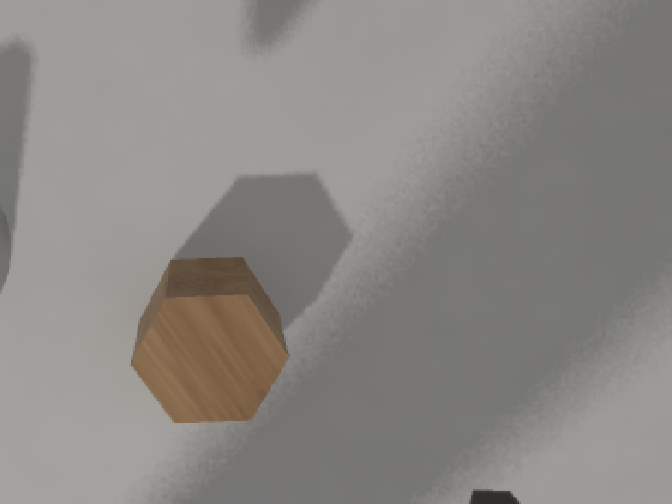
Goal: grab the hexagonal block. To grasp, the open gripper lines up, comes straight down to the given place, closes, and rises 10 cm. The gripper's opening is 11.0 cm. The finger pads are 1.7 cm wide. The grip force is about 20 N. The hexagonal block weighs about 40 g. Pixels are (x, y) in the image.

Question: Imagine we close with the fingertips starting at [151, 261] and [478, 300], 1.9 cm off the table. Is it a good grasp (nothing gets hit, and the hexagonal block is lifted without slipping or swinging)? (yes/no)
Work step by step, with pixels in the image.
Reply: Way in: clear.
The fingers overlap it by 2.1 cm from their tips.
They only catch its edge, so the first finger pushes it aside.
Answer: no
